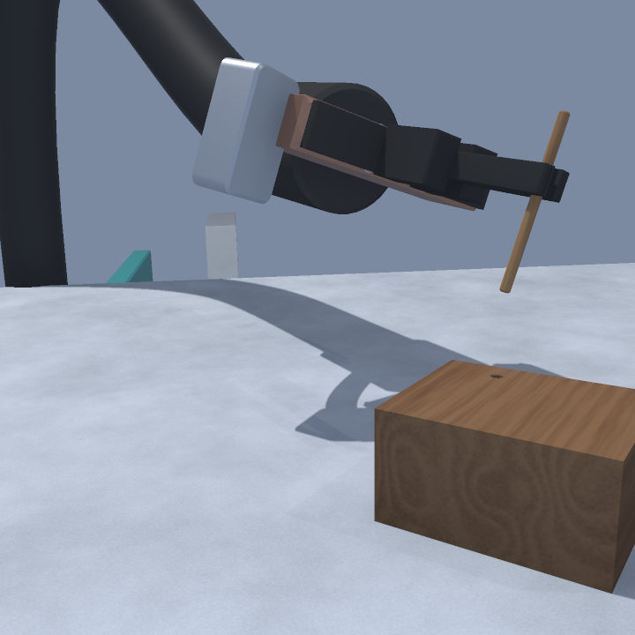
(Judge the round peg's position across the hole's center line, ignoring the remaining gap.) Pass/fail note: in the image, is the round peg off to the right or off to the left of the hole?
Off to the right
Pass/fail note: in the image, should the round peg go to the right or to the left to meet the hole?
To the left
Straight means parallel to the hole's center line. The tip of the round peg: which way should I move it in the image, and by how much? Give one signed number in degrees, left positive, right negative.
-16°
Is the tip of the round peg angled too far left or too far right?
Too far left
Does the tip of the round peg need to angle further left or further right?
Further right
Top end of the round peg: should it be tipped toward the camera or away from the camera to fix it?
toward
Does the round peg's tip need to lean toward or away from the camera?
It needs to lean away from the camera.
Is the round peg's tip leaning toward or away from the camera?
It's leaning toward the camera.
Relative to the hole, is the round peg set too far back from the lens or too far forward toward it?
Too far back from the lens, 10.8 mm.
